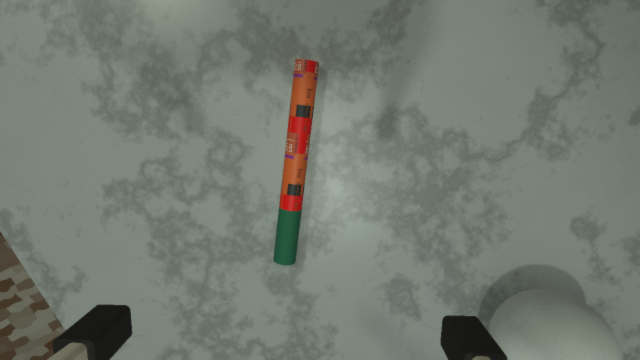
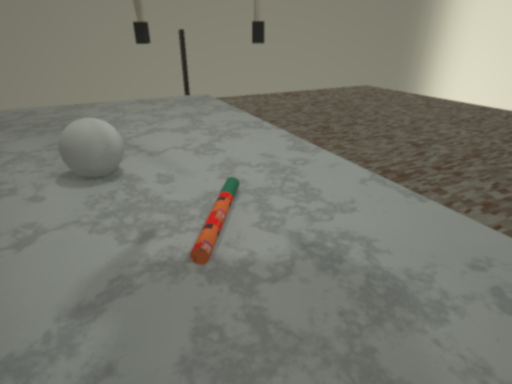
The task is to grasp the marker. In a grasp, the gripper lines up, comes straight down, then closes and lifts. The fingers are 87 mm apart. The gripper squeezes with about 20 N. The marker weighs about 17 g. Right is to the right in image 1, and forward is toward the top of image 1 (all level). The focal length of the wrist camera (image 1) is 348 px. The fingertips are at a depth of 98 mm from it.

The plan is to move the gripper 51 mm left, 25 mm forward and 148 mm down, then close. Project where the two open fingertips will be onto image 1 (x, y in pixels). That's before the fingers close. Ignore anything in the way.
(173, 163) and (298, 166)

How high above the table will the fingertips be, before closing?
10 mm

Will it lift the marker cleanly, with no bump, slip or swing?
No.

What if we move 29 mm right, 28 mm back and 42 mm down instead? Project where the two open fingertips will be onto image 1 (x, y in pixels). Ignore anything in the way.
(262, 325) and (473, 332)
